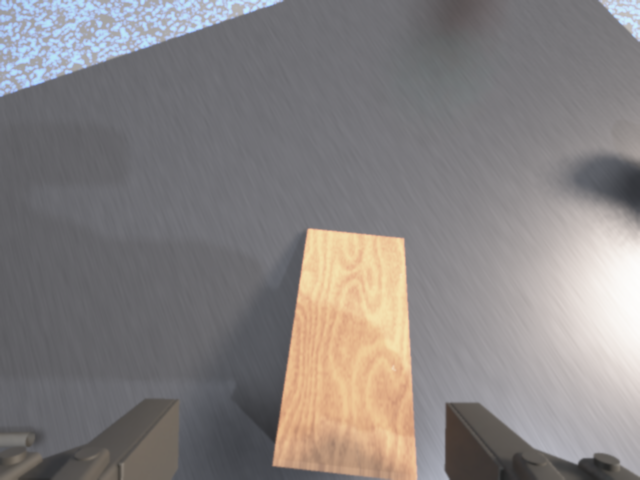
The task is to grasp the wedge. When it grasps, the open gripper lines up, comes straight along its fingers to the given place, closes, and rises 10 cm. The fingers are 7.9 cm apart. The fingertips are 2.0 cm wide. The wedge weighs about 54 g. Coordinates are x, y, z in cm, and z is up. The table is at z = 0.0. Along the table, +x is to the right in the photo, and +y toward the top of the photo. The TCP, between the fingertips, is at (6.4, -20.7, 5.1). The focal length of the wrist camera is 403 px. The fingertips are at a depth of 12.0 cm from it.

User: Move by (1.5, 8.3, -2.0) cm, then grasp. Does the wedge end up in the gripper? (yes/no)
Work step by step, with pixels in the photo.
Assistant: Open fingertips: (254, 207) and (444, 210)
Their height above the table: 3.1 cm
Way in: clear.
Between the pads: nothing. They close 2.5 cm short of it.
Answer: no

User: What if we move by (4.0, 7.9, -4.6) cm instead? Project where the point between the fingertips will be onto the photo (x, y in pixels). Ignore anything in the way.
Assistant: (398, 241)
